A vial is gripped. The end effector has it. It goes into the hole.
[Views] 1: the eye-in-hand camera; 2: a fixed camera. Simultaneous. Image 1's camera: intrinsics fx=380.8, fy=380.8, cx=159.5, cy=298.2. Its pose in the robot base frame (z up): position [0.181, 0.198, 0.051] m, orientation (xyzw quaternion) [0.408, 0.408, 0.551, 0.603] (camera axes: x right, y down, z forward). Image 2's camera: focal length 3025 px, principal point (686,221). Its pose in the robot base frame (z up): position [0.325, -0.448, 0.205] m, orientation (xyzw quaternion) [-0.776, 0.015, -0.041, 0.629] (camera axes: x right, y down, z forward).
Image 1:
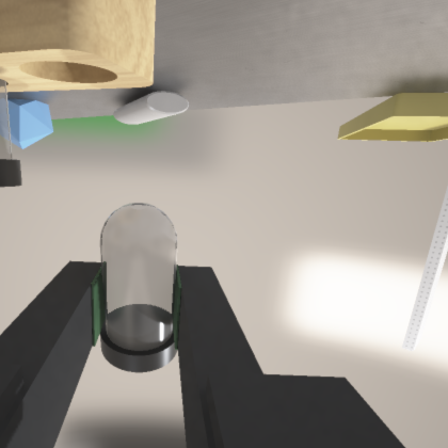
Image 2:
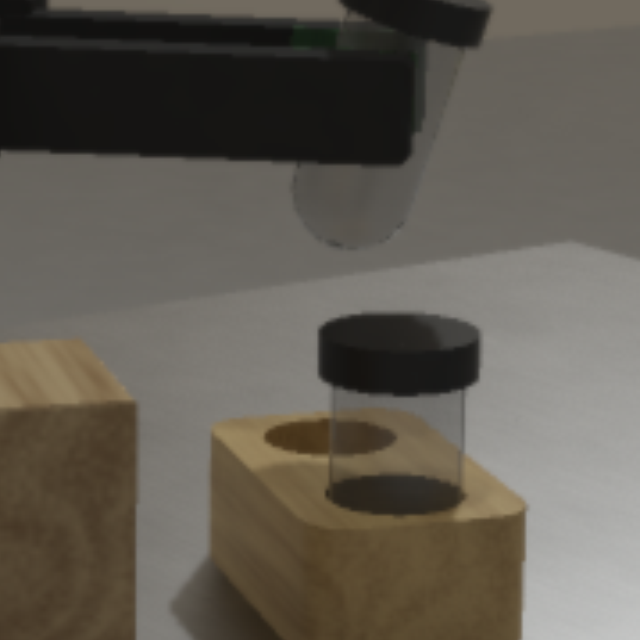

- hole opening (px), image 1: (69,73)
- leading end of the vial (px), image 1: (138,206)
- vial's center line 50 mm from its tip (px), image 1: (139,326)
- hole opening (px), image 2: (330,437)
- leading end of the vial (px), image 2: (335,245)
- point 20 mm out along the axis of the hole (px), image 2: (332,344)
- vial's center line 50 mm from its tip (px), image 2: (408,24)
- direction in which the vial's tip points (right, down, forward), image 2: [-0.33, 0.93, 0.18]
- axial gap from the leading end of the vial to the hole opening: 36 mm
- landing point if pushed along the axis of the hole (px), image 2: (331,410)
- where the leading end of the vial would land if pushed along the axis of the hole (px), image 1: (141,75)
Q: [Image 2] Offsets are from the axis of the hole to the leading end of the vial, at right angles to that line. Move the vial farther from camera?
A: No
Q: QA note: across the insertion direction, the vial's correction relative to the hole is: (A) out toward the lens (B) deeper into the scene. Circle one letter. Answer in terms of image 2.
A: A
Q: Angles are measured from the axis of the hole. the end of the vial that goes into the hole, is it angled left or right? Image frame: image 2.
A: left
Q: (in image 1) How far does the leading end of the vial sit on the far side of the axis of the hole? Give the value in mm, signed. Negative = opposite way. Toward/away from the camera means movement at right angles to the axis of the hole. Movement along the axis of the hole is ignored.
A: -5
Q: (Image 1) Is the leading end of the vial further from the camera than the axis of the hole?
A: no
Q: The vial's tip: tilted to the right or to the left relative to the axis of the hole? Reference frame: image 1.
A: left
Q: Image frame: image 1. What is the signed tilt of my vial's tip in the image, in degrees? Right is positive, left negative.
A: -3°
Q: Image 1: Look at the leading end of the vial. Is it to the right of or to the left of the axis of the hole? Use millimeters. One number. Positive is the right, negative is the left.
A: 20
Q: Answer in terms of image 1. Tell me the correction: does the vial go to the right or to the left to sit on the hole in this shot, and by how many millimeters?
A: To the left, 20 millimeters
